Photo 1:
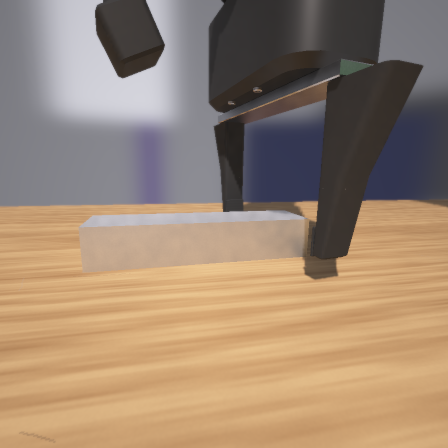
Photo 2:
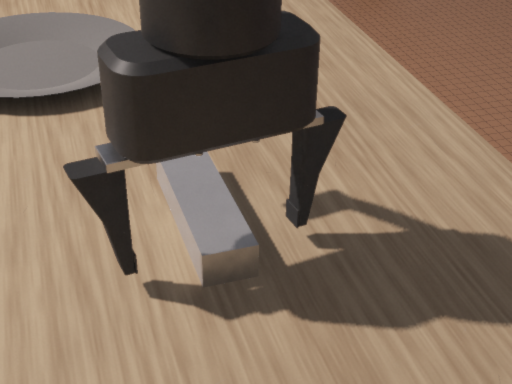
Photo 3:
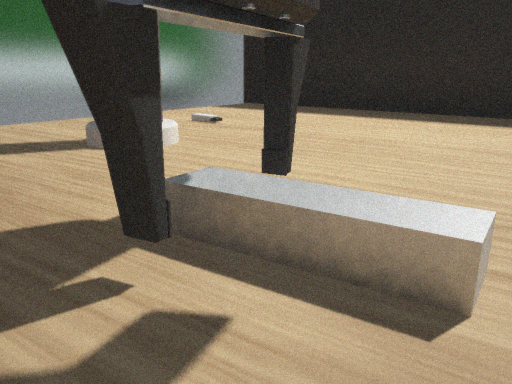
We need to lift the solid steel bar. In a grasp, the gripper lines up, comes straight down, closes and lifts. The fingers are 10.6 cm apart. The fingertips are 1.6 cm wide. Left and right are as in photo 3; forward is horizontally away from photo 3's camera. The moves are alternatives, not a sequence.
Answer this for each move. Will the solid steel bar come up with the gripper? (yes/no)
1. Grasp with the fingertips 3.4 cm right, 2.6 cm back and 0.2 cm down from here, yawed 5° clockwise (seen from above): yes
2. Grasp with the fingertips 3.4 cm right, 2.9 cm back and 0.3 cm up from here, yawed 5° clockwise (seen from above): yes
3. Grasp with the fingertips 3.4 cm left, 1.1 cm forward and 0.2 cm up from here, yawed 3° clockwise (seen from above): no
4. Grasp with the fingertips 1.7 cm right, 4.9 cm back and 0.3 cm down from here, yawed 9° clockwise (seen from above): yes
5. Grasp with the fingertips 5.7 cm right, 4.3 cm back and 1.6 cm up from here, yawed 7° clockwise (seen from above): no
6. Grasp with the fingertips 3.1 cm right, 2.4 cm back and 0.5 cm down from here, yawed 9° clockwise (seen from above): yes
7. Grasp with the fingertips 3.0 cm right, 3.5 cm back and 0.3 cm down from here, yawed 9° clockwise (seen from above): yes
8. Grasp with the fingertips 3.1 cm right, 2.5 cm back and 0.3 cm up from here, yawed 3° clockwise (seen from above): yes
